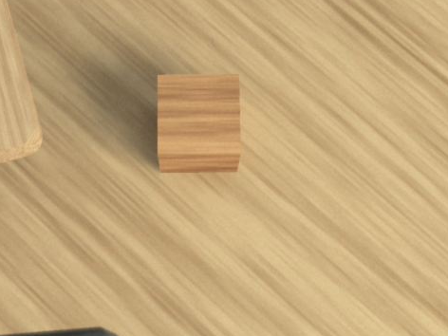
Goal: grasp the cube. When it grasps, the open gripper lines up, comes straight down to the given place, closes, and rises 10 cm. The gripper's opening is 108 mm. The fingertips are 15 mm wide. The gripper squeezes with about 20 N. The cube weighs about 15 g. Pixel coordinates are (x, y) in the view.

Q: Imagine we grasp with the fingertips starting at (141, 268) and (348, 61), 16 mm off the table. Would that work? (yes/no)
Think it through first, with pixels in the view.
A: Way in: clear.
The fingers overlap it by 13 mm from their tips.
They meet a corner or a slope.
That's too steep for friction to hold.
Answer: no
